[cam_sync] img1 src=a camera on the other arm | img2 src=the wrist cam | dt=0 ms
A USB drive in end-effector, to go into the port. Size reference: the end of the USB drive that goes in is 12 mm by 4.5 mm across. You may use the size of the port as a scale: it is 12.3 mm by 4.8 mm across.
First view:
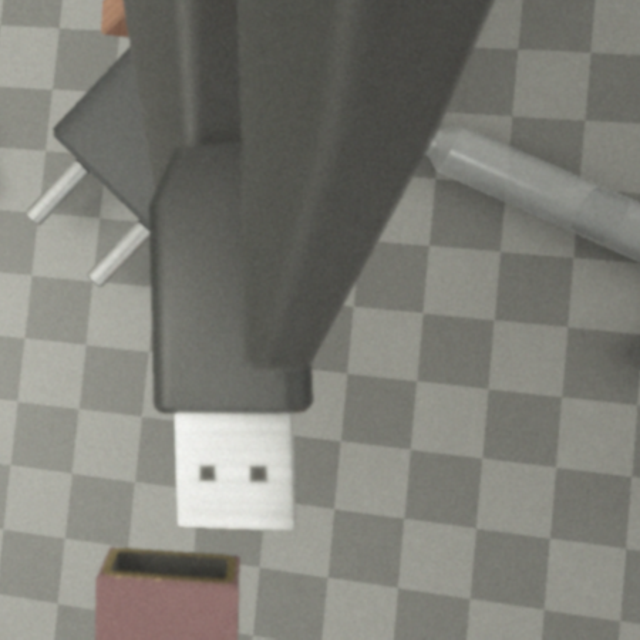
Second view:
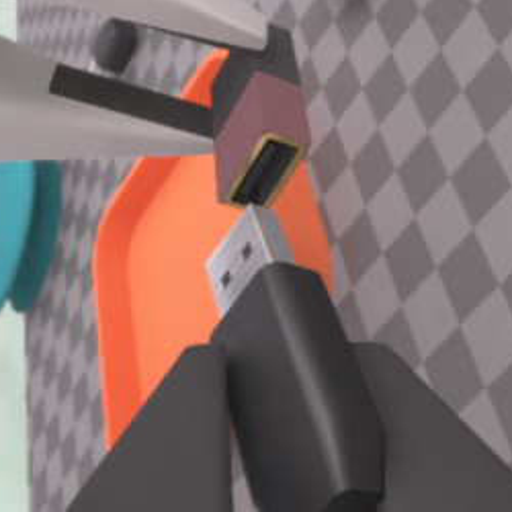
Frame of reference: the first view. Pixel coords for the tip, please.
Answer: (237, 524)
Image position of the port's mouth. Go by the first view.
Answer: (170, 565)
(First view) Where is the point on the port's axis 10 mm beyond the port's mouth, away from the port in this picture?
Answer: (171, 476)
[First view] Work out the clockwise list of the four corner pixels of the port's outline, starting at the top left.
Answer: (118, 551), (228, 558), (226, 580), (109, 571)
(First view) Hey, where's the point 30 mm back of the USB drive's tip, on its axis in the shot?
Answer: (229, 241)
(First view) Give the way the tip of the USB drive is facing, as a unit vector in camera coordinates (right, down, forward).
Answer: [0.02, 1.00, -0.06]
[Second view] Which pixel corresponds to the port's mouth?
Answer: (264, 174)
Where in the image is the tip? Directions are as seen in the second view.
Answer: (239, 237)
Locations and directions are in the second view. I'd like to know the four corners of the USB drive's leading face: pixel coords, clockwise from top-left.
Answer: (249, 201), (276, 209), (231, 270), (204, 263)
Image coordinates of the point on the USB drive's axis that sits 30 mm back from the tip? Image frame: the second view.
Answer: (307, 436)
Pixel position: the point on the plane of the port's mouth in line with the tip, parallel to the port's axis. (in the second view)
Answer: (237, 209)
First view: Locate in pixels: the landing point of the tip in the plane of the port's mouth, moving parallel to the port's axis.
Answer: (236, 572)
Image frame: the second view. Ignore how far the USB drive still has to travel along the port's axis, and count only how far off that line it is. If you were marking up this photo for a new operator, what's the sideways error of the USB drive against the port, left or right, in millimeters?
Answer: Left, 4.2 mm
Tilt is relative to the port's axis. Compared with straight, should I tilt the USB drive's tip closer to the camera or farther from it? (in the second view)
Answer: Farther from the camera.
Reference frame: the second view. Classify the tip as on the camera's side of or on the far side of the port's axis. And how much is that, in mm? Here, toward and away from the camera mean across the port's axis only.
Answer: Far side, 5.8 mm
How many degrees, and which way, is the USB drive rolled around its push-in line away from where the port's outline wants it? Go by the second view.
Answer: 6° clockwise.
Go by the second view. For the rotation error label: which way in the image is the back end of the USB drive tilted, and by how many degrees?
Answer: Right, 11°
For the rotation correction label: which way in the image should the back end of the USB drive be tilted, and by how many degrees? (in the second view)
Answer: Left, 11°
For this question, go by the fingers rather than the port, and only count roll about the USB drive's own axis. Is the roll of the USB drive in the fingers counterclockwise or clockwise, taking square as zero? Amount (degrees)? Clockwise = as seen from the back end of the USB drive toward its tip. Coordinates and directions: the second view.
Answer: Clockwise, 30 degrees
